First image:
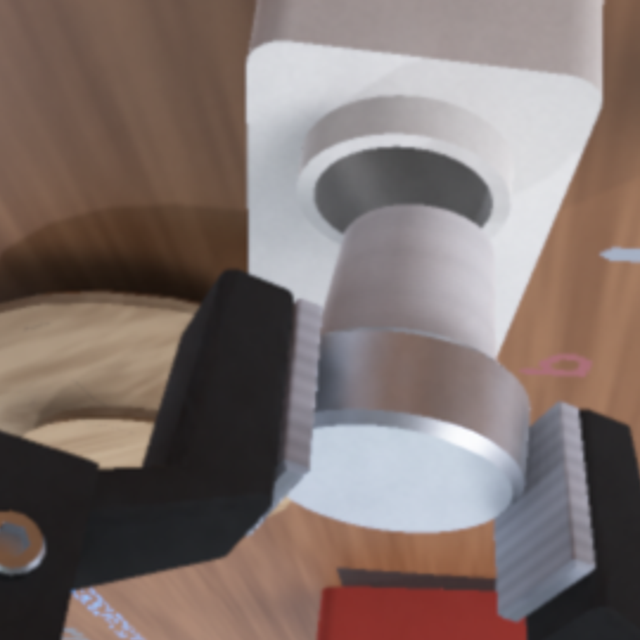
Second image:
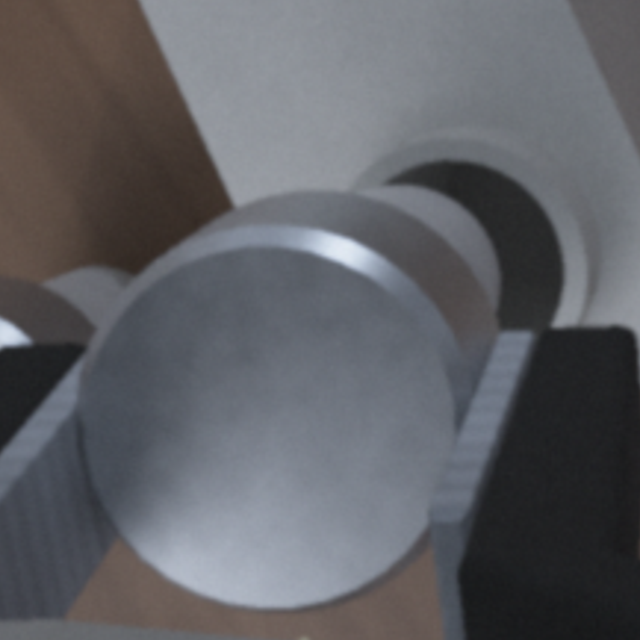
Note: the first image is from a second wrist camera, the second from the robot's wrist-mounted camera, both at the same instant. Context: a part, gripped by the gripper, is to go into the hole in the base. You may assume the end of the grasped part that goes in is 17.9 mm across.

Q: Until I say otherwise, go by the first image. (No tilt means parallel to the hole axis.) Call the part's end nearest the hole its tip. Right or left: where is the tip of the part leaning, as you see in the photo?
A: right
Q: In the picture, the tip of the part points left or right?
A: right
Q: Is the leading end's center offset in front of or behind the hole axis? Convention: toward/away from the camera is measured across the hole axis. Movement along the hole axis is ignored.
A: Behind
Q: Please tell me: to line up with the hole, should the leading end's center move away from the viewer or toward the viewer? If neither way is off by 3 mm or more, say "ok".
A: ok
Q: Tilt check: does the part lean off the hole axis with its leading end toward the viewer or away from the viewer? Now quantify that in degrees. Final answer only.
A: Away, 3 degrees
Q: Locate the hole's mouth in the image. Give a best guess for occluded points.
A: (402, 202)
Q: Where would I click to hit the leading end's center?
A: (418, 253)
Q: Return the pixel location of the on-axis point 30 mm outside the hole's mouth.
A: (377, 471)
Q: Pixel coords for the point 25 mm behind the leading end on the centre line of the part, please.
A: (388, 472)
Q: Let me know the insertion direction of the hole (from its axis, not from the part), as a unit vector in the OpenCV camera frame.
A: [0.11, -0.90, 0.41]
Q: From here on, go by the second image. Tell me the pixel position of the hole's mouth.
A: (453, 271)
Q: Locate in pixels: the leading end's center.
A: (400, 283)
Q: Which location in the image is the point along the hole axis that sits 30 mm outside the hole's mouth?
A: (292, 420)
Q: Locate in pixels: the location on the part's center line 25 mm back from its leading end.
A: (276, 420)
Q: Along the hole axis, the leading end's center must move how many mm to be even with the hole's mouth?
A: 4.9 mm
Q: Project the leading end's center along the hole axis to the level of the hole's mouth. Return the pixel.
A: (422, 264)
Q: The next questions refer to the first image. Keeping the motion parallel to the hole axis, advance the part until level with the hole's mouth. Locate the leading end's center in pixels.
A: (421, 213)
